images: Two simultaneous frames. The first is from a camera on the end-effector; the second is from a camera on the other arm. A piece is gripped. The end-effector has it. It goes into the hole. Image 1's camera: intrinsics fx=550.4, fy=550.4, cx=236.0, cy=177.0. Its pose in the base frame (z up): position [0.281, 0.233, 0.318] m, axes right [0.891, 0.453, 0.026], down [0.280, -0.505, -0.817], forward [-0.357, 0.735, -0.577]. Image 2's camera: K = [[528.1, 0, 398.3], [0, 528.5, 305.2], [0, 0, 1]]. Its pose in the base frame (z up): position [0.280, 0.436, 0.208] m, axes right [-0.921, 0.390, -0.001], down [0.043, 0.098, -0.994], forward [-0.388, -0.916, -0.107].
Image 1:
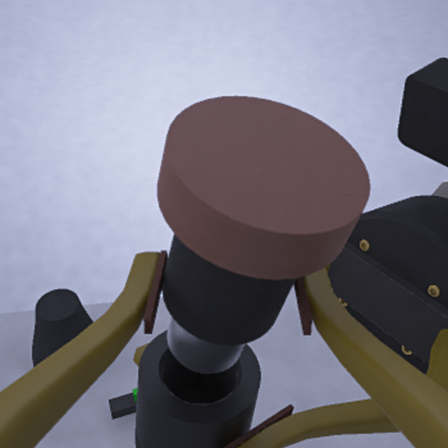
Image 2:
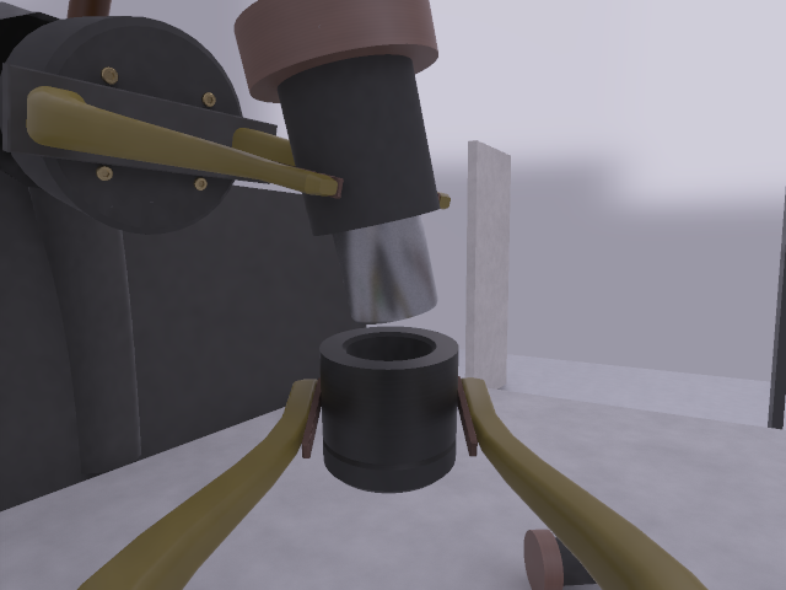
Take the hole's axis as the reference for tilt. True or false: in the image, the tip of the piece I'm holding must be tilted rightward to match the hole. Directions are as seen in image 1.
True
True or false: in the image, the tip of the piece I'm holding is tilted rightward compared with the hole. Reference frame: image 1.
False
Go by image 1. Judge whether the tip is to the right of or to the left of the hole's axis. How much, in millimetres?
Right, 0.1 mm
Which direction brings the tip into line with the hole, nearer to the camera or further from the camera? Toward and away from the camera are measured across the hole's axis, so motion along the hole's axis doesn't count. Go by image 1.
Nearer
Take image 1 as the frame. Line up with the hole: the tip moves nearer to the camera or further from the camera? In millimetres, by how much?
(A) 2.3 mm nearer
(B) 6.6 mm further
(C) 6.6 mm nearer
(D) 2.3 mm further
A
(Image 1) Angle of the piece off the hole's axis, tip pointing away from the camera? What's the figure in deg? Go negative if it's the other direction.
10
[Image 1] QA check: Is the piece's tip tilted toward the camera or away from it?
The tip is tilted 10° away from the camera.
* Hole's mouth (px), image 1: (200, 368)
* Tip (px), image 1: (204, 339)
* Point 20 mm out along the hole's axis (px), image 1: (207, 317)
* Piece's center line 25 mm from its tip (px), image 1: (224, 284)
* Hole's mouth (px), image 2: (389, 345)
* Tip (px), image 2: (395, 311)
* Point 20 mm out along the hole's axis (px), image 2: (388, 265)
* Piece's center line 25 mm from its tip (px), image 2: (373, 208)
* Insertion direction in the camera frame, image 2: [0.00, 0.97, 0.24]
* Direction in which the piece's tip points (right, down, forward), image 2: [0.20, 0.96, 0.20]
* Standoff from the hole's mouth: 9.1 mm
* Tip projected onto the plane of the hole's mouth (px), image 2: (395, 347)
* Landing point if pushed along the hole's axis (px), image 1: (201, 362)
